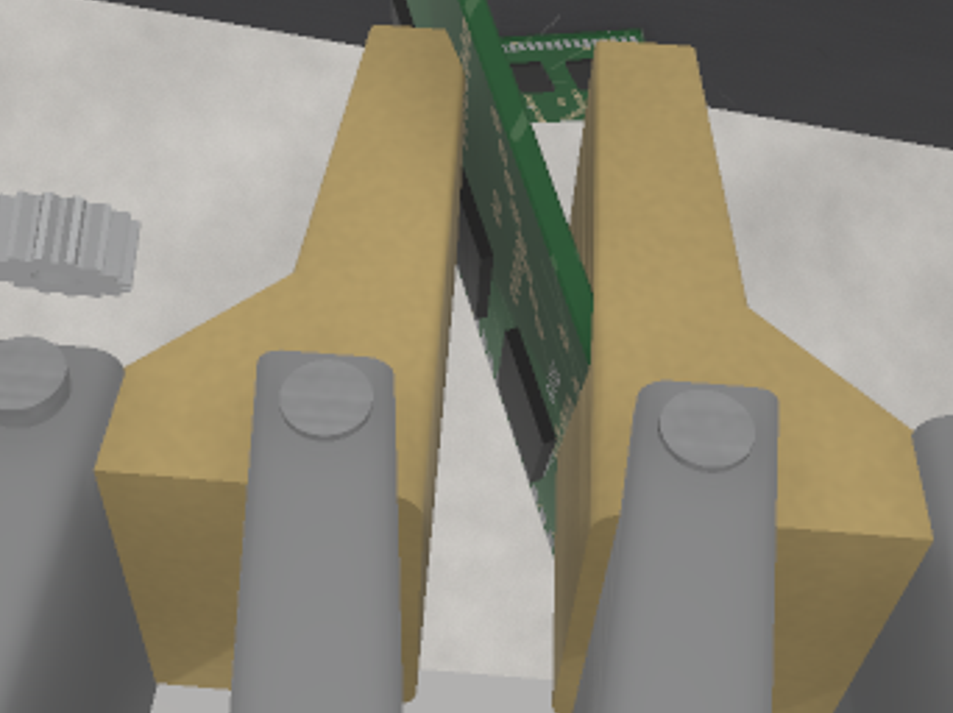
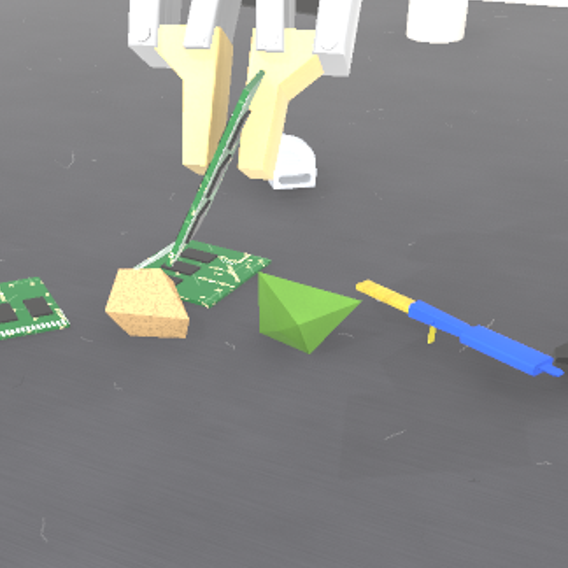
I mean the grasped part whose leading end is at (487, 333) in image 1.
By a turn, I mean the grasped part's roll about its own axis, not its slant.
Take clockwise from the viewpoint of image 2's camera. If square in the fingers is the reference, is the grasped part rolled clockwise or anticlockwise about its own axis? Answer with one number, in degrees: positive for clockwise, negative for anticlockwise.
22
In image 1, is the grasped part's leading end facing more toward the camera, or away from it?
away
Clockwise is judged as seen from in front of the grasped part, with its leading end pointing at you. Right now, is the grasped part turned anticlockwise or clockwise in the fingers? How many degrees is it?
22° clockwise
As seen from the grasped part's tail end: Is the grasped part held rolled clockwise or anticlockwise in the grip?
anticlockwise
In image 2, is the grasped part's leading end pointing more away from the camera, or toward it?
toward
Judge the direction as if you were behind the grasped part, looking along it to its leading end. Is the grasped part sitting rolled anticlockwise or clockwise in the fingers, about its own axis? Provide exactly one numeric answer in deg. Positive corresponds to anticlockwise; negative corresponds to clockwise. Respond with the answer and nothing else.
22
